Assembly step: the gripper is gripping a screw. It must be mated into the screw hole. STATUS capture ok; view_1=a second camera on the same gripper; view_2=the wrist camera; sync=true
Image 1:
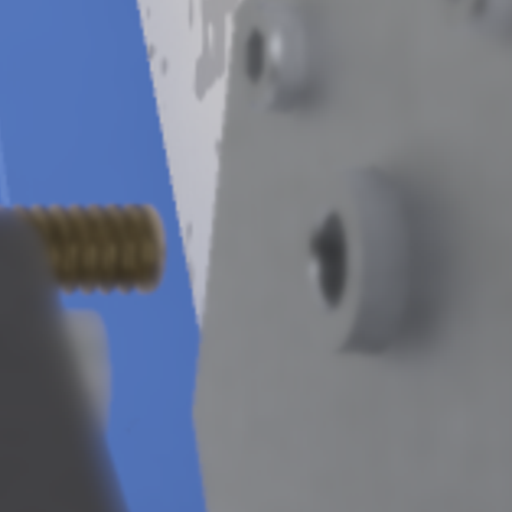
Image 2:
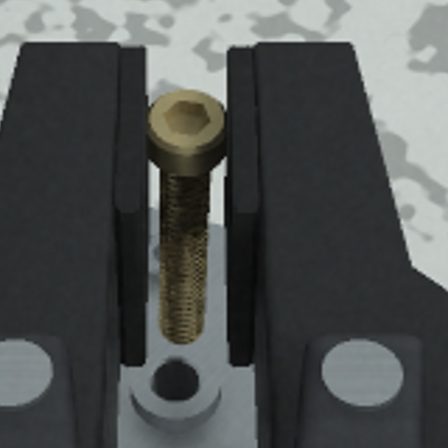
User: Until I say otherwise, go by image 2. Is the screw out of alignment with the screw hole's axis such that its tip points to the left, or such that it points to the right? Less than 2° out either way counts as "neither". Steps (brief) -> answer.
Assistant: Tip at x=181, y=326
20 mm back along its center line: x=185, y=185
If it were straight, that would be at x=182, y=172
The difference has a component of 2.4 px to the right
At about 13.01 px/mm, that's 2.4 / 13.01 = 0.2 mm
Its rear end leans asin(0.2 / 20) = 1° that way, so its tip points to the left
Answer: neither
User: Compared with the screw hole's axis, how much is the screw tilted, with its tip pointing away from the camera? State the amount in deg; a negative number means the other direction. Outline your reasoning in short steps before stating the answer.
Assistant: If it were straight, the screw would be seen about 36° from end-on
It's seen about 32° from end-on
Its rear end leans 36 - 32 = 4° nearer to the camera, so its tip points further from the camera
Answer: 4
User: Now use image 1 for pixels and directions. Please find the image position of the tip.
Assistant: x=151, y=248
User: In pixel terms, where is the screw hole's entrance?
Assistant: x=327, y=260
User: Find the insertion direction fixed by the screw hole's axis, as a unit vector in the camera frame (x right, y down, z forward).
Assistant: [1.00, 0.03, 0.09]
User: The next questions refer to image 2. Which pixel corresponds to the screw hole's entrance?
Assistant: x=175, y=379
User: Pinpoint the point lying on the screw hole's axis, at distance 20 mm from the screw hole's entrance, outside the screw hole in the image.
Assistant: x=176, y=237
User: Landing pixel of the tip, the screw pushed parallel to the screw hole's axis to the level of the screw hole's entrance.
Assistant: x=181, y=379
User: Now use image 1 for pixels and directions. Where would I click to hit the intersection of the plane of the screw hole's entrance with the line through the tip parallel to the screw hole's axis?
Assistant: x=330, y=252
